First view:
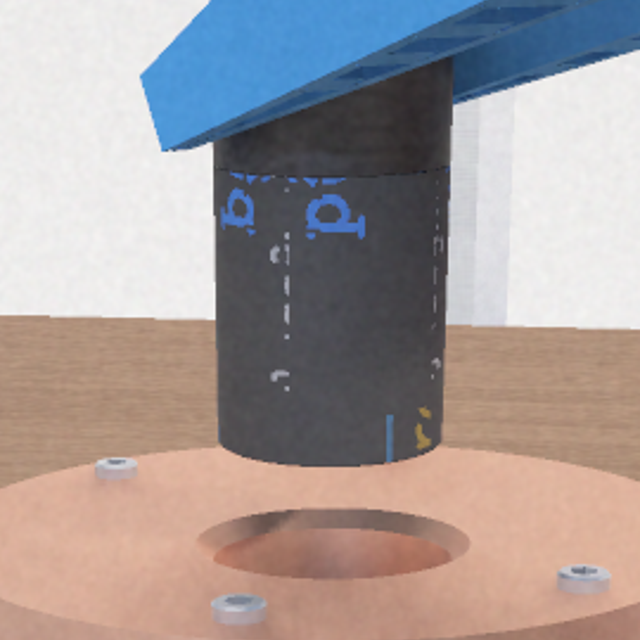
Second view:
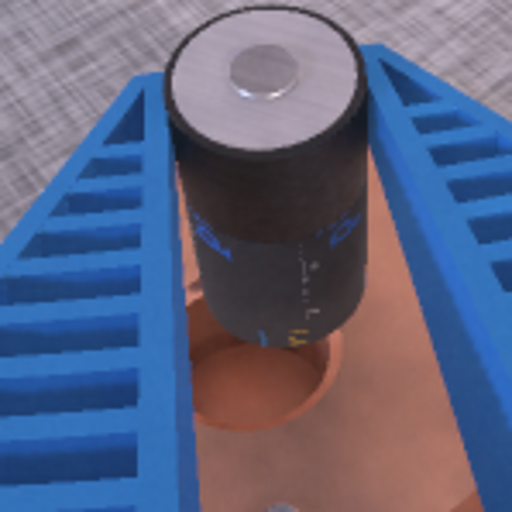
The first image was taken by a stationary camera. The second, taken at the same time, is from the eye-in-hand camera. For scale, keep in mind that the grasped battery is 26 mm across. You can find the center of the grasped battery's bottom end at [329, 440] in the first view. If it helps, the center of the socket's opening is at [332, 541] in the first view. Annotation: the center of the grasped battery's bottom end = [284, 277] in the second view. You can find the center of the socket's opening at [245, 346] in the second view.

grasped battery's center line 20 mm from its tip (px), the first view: [331, 263]
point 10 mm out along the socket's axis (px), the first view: [332, 453]
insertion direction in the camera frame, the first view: [0.01, 0.92, 0.39]
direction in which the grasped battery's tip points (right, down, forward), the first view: [0.01, 0.91, 0.42]
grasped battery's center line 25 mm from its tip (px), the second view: [275, 188]
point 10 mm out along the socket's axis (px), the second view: [242, 315]
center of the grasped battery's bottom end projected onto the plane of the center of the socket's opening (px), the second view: [285, 307]
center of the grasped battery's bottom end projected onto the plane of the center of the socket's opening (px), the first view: [329, 520]
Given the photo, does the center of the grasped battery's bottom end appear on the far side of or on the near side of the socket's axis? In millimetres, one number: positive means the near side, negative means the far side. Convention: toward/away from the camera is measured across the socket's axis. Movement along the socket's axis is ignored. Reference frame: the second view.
-7
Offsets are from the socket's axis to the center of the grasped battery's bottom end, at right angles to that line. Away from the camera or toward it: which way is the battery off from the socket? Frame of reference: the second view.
away
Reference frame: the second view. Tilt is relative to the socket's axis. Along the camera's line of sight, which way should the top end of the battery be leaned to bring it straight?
Away from the camera
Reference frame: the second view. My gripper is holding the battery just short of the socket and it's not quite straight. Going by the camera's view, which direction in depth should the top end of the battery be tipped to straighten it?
Away from the camera
